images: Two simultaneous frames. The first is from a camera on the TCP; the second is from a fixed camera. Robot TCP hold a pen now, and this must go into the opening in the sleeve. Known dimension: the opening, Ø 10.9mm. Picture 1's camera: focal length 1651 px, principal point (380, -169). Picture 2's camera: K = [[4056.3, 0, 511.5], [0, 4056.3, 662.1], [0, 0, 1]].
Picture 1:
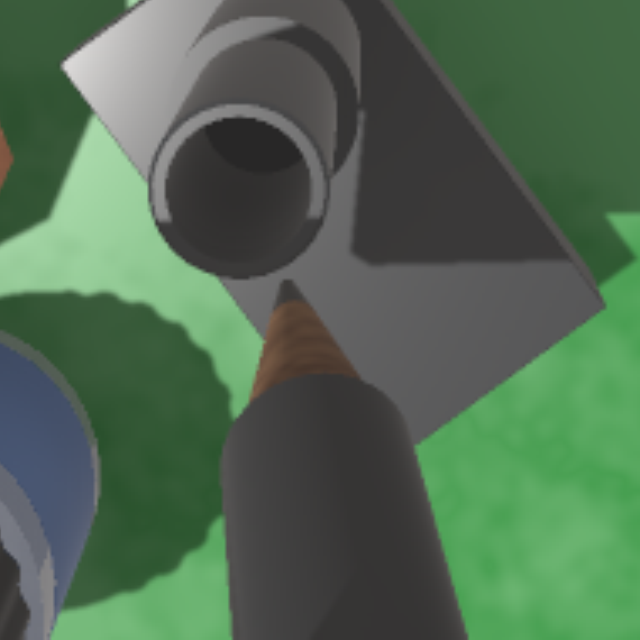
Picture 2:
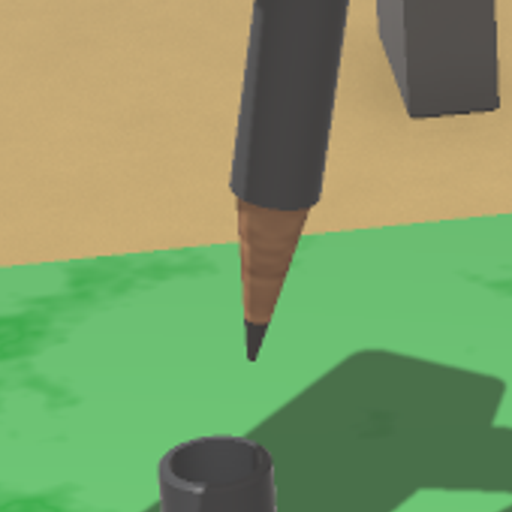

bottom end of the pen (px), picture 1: (287, 286)
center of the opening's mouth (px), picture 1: (238, 189)
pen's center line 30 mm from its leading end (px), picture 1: (334, 559)
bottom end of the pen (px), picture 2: (251, 359)
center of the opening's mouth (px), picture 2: (214, 461)
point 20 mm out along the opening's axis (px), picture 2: (202, 308)
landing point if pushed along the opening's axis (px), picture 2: (258, 452)
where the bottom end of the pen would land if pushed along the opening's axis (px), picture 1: (295, 235)

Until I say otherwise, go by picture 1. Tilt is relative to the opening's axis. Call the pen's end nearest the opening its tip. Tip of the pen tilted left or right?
Left

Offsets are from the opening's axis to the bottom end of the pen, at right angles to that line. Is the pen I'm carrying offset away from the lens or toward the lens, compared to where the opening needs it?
It's offset away from the lens.

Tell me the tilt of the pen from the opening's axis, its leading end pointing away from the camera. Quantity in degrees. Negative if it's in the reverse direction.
-6.7

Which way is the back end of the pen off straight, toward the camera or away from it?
Away from the camera, by 6.7°.
